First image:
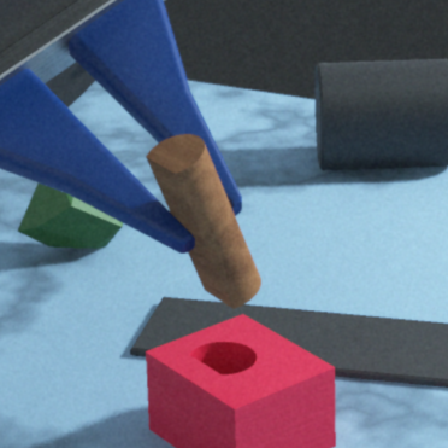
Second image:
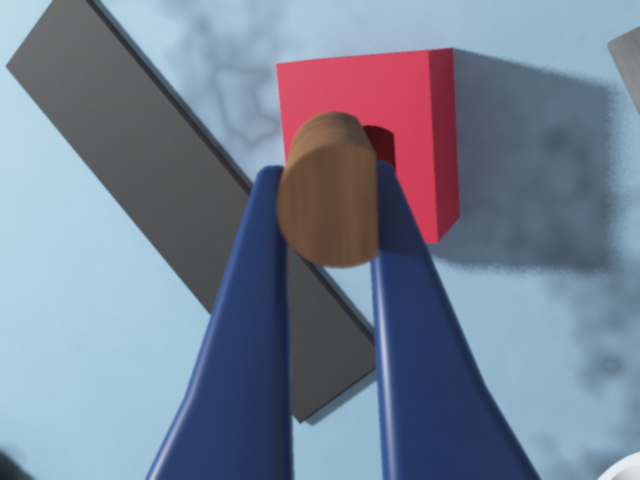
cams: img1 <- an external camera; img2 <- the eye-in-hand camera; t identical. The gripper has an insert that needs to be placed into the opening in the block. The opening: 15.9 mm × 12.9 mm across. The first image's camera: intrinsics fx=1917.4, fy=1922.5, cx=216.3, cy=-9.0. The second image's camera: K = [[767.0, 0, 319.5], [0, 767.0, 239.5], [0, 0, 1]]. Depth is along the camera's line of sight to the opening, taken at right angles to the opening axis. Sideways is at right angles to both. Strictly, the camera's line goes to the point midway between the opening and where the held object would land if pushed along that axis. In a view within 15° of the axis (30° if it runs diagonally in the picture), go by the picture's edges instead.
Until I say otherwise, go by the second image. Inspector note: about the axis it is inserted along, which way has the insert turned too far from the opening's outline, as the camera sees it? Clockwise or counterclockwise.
clockwise
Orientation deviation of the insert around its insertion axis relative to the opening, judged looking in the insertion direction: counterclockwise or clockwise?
clockwise
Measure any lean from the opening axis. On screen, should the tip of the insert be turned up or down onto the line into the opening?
down
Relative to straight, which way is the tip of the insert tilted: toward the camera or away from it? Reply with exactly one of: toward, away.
away
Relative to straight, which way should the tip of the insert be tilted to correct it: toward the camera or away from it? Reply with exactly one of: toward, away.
toward
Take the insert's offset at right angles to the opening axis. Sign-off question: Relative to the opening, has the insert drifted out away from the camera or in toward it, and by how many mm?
In toward the camera, 2.9 mm
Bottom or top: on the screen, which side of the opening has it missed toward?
top
